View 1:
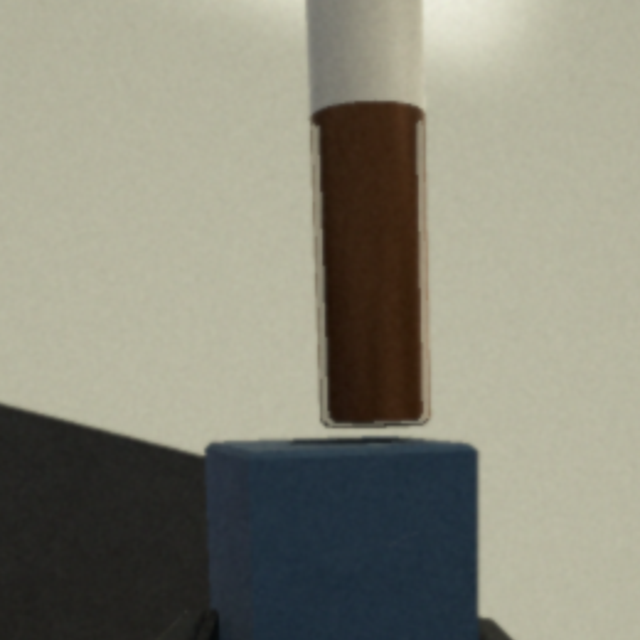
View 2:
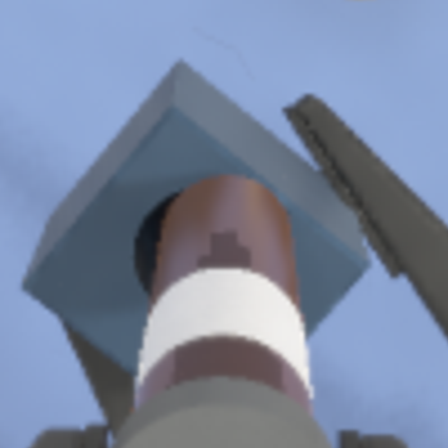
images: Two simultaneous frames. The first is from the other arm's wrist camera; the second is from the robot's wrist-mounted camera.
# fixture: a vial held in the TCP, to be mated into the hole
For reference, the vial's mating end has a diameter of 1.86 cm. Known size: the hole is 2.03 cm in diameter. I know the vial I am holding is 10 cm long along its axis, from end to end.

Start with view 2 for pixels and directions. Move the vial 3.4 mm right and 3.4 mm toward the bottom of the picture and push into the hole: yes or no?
No. That move goes the wrong way. Move the vial 3.4 mm left and 3.4 mm toward the bottom of the picture. Then push it straight in.

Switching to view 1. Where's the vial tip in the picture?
(375, 426)

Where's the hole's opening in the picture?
(347, 441)

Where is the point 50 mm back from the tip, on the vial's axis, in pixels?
(367, 114)

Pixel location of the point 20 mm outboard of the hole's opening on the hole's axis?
(345, 319)

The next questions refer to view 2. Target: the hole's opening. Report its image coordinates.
(203, 255)

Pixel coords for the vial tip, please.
(226, 236)

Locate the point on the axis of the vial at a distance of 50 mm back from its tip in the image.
(224, 346)

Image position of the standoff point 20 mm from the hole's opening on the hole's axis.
(201, 293)

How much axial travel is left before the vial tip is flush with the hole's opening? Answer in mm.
2.4 mm

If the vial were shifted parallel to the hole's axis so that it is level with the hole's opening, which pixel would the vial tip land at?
(226, 232)

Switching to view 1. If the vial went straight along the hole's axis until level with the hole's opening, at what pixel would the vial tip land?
(376, 440)

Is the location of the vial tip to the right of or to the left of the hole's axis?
right

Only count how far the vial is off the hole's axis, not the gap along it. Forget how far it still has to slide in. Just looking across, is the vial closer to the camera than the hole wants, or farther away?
farther away
